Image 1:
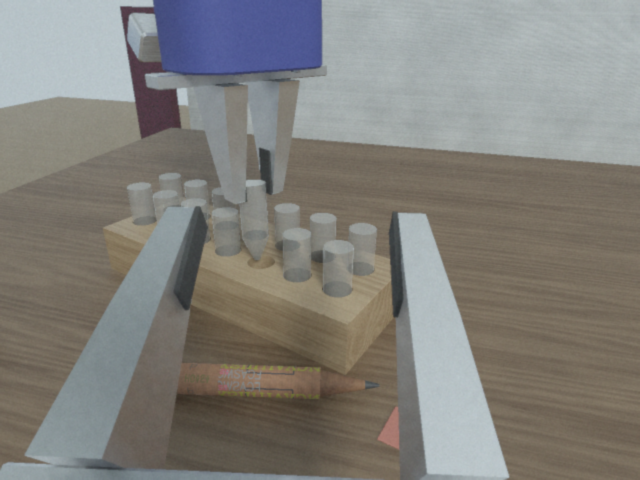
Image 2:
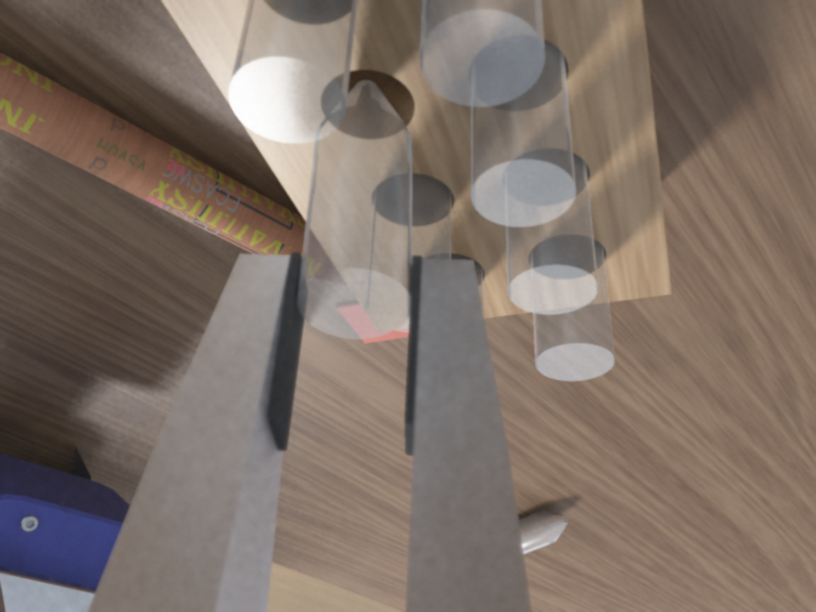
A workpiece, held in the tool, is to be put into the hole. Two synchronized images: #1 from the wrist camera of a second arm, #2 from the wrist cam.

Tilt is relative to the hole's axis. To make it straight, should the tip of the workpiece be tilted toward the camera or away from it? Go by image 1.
The tip should be tilted 6° away from the camera.
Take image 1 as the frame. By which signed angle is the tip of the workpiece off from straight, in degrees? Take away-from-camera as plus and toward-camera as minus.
-6°
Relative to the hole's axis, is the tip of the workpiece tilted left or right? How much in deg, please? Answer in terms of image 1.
Right, 1°
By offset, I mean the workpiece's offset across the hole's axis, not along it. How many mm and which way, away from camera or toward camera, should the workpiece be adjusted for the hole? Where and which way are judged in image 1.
4 mm toward the camera.
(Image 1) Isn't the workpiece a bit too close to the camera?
No
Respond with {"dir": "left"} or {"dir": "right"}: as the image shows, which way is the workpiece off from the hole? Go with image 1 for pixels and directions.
{"dir": "left"}
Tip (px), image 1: (257, 258)
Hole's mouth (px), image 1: (261, 262)
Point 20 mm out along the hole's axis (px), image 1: (259, 232)
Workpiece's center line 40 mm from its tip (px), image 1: (252, 196)
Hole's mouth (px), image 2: (367, 106)
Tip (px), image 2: (366, 89)
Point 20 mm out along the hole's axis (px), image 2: (359, 192)
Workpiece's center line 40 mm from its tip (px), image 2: (357, 263)
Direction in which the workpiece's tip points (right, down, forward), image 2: [0.00, -0.78, 0.62]
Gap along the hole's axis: 0 mm
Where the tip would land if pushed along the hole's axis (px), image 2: (366, 88)
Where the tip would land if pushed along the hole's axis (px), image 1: (257, 259)
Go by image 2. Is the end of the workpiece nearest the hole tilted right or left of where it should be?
left
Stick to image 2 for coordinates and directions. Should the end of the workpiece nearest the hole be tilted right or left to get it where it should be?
right
